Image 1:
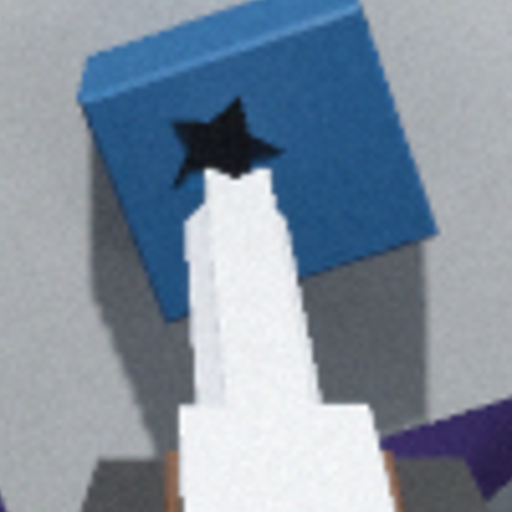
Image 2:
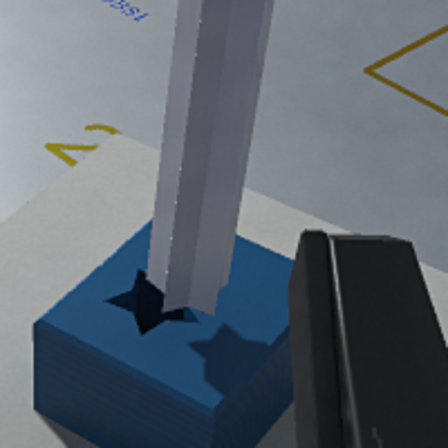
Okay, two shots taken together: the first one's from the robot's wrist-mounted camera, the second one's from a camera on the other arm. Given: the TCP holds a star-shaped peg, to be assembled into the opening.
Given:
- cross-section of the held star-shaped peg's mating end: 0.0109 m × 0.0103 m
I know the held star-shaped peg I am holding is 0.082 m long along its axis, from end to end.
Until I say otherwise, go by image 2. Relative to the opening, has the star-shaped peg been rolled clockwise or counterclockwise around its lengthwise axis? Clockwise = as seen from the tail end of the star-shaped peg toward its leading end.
Clockwise

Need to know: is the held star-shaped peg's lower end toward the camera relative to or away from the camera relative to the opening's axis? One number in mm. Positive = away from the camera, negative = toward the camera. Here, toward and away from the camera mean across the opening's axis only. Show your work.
Image 2: leading end at (186, 291), opening at (155, 301)
Image 1: leading end at (235, 206), opening at (221, 154)
Let g be the gap along the axis, d the offset away from image 2's camera, and s the offset to the right in image 2
s ≈ 4.0 mm
In image 2 it looks 1.6 mm out along the axis: 0.74 g + 0.67 d - 0.01 s = 1.6
In image 1 it looks 5.7 mm out along the axis: 0.33 g - 0.71 d + 0.63 s = 5.7
Solving: g = 4.4 mm, d = -2.4 mm
Answer: -2.4

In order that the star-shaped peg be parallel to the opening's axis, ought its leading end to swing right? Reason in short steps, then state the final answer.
Leading end at (186, 291)
30 mm back along its center line: (213, 102)
If it were straight, that would be at (202, 101)
The difference has a component of 11.7 px right
At about 8.48 px/mm, that's 11.7 / 8.48 = 1.4 mm
Its tail end leans asin(1.4 / 30) = 3° that way, so its leading end points left
Answer: Yes

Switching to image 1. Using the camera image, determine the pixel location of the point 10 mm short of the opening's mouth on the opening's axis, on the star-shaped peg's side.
(222, 185)

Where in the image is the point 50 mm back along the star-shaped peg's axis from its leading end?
(266, 440)

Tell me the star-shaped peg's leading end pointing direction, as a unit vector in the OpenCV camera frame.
[-0.03, -0.30, 0.95]

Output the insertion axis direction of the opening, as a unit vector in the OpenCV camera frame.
[0.00, -0.27, 0.96]

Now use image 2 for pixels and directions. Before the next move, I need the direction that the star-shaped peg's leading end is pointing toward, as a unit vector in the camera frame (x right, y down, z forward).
[-0.07, 0.80, 0.60]

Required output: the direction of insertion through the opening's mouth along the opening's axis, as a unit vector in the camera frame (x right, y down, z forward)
[-0.03, 0.80, 0.60]

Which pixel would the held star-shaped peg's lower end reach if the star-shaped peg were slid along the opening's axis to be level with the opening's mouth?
(184, 315)

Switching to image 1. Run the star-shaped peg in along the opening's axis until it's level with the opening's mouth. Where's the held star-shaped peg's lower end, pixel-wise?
(235, 192)

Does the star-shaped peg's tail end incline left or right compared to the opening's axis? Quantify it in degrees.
Right, 2°

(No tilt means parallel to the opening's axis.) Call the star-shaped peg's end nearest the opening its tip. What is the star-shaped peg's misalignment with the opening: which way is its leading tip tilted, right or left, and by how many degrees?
Left, 2 degrees
